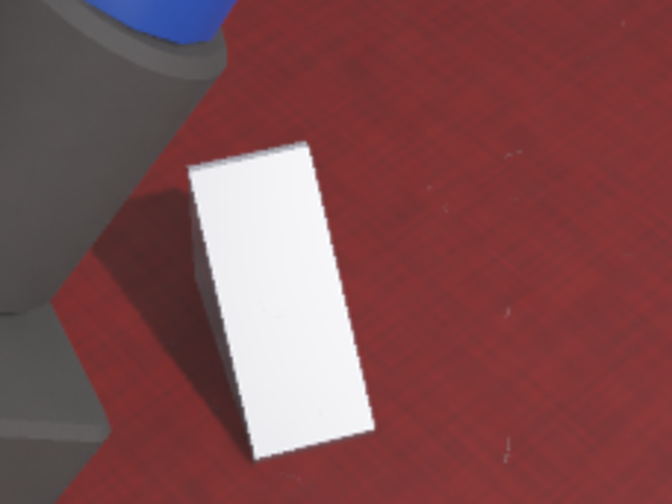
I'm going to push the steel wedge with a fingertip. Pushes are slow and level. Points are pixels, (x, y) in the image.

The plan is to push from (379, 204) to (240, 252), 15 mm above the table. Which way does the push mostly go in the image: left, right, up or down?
left

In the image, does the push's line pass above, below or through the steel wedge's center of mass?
Above it

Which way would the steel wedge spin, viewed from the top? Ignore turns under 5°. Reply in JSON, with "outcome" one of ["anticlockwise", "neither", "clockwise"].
{"outcome": "anticlockwise"}
